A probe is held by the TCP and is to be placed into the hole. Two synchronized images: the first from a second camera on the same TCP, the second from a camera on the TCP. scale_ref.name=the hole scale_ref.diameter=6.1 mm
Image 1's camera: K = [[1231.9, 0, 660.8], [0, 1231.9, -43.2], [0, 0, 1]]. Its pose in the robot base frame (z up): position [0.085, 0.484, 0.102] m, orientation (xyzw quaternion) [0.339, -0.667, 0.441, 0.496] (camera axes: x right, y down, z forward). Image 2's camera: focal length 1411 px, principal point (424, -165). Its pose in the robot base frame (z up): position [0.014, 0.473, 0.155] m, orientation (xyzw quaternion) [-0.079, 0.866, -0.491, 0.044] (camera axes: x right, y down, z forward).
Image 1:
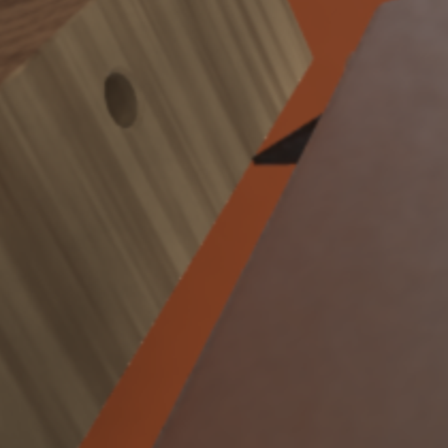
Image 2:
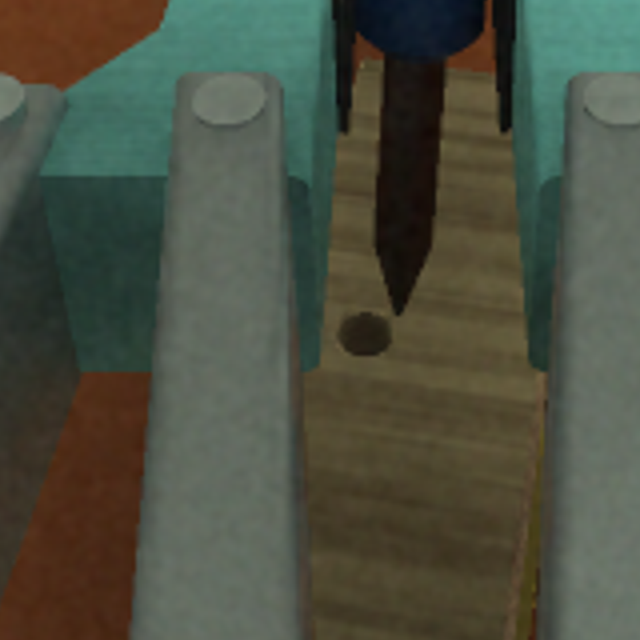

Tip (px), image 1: (253, 161)
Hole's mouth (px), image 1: (125, 98)
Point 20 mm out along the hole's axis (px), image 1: (298, 53)
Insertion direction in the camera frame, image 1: [-0.96, 0.25, 0.12]
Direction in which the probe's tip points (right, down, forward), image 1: [-0.96, 0.28, -0.04]
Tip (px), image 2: (398, 313)
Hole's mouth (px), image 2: (365, 331)
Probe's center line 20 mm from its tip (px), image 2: (409, 142)
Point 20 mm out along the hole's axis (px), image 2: (361, 200)
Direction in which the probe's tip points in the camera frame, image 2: [-0.06, 0.93, 0.37]
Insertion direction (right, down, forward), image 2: [0.00, 0.86, 0.51]
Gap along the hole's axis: 15.9 mm
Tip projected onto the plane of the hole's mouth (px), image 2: (399, 417)
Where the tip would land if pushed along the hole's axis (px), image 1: (108, 197)
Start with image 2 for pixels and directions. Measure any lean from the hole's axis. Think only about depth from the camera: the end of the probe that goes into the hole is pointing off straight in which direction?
Toward the camera
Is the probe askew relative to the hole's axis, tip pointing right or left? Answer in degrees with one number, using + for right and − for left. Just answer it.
-4
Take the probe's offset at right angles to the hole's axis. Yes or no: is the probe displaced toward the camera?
Yes
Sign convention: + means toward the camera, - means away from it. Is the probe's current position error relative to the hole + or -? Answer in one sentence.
The error is +.
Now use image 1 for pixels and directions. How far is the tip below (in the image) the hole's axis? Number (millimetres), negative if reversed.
+9.5
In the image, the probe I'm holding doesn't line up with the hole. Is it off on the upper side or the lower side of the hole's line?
lower
